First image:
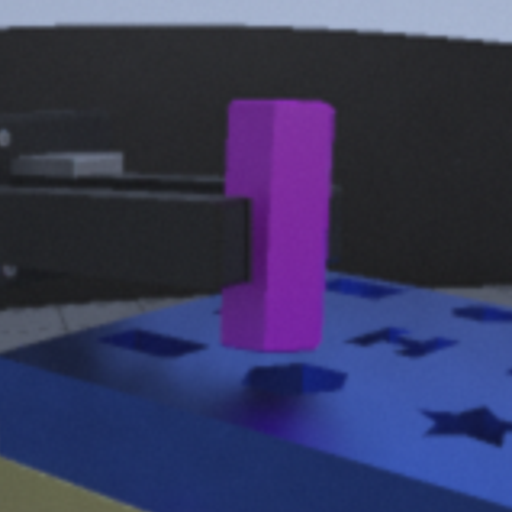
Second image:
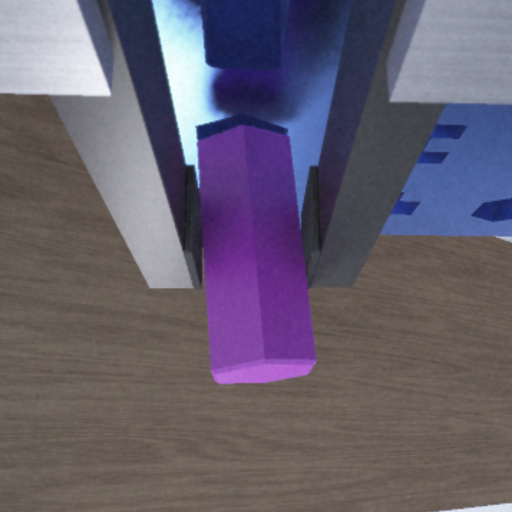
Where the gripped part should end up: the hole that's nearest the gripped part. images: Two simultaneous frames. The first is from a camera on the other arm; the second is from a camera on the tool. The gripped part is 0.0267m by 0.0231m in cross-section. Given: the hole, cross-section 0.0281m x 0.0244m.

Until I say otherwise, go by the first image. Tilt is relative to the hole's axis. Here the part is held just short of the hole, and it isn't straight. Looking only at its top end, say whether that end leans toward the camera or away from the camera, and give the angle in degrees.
Away from the camera, 6°
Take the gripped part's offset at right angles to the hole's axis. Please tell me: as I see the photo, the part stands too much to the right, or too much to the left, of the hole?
Too much to the left
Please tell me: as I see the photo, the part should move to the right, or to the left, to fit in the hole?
To the right
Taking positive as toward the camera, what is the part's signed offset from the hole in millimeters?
-5 mm
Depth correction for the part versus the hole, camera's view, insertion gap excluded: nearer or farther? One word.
nearer
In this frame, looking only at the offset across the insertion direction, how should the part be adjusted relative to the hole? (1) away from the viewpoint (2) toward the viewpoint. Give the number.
2
